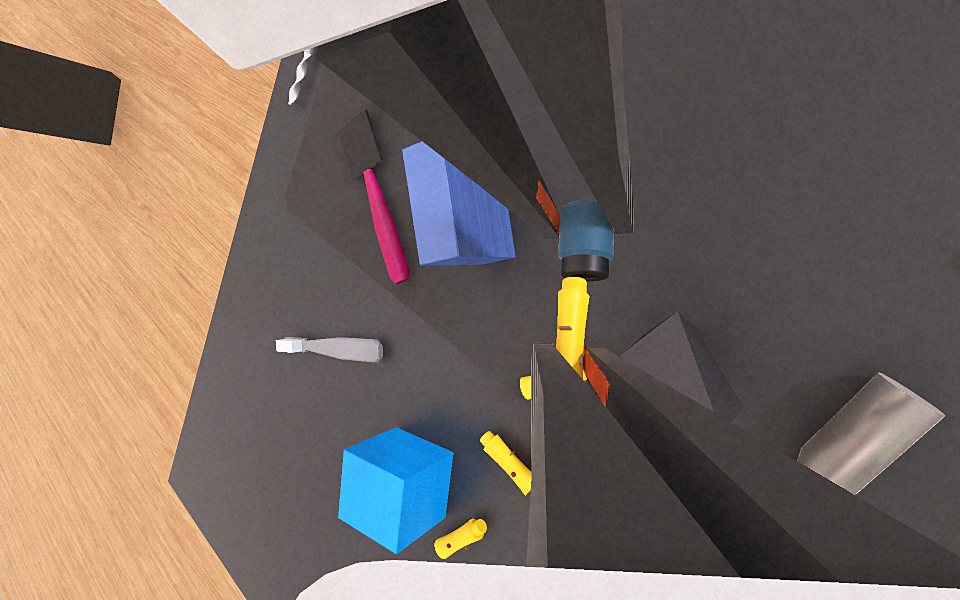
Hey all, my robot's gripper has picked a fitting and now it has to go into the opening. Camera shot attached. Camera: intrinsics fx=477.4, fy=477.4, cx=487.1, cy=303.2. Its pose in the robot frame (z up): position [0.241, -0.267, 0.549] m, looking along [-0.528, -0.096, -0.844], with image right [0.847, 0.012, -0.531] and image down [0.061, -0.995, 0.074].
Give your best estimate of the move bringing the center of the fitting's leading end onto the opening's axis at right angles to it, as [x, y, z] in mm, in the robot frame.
[-2.0, -4.0, -15.1]
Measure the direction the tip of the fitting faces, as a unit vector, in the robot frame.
[-0.12, 0.90, -0.41]
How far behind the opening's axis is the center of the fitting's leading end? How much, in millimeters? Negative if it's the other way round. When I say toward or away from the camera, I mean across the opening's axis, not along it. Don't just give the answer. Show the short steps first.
Tip at (574, 281), opening at (584, 276)
Gap along the axis ≈ 5.4 mm
Pushed straight in, it lands at (575, 266)
Its miss has a component of 9.4 px toward the viewer
Scale that way ≈ 0.61 px/mm
Offset = 9.4 / 0.61 = 15.4 mm
So: -15.4
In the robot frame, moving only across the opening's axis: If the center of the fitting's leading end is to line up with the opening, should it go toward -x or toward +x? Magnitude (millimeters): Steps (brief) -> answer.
Move to the right ≈ 3.6 mm, along [0.93, -0.01, -0.36]
Move away from the viewer ≈ 15.3 mm, along [-0.35, -0.26, -0.90]
x: 3.6 × 0.93 + 15.3 × -0.35 = -2.0 mm
So: 2.0 mm -x
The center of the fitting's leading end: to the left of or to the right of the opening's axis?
Left
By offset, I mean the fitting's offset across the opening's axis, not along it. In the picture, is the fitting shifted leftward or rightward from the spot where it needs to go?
It's shifted leftward.
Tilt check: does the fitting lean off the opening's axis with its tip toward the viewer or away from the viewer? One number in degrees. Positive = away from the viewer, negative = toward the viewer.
10
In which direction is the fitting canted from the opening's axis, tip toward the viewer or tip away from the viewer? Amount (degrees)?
10 degrees away
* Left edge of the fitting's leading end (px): (563, 280)
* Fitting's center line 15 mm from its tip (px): (571, 320)
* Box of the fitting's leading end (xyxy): [563, 276, 586, 285]
